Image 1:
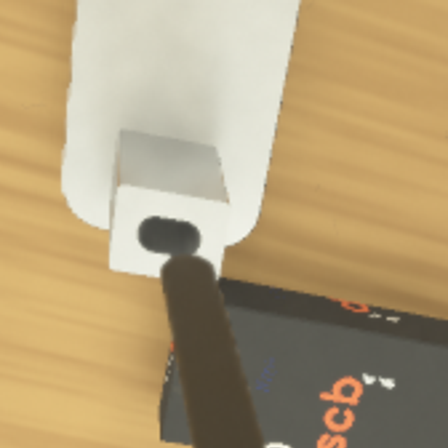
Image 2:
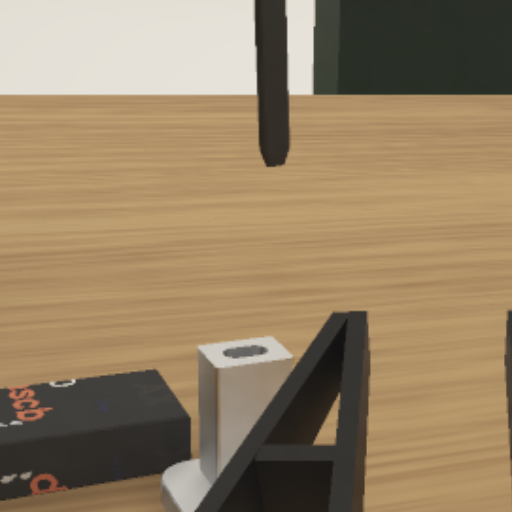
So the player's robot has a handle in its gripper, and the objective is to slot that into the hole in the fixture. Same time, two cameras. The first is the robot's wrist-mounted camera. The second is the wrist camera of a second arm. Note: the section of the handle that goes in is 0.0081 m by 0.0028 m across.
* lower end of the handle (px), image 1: (184, 260)
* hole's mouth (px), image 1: (169, 236)
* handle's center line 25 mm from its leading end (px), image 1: (201, 331)
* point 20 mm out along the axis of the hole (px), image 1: (172, 275)
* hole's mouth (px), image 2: (245, 351)
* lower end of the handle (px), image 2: (275, 165)
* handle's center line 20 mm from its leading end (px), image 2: (272, 79)
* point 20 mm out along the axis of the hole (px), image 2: (245, 281)
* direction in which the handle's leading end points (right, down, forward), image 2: [-0.03, 0.91, 0.42]
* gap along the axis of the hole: 54 mm
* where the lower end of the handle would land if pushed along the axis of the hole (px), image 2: (272, 372)
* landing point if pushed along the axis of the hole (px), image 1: (171, 153)
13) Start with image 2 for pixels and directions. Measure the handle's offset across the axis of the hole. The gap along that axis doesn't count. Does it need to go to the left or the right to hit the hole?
left
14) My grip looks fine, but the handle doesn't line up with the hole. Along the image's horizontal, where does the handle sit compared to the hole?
To the right of it.
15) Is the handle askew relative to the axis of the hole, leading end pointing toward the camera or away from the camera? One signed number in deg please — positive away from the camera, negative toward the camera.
+1
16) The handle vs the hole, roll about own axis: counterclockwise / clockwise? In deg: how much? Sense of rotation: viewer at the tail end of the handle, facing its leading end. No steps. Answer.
counterclockwise, 13 deg
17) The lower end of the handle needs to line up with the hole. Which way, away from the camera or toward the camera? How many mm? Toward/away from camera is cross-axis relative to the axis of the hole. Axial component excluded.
away, 14 mm
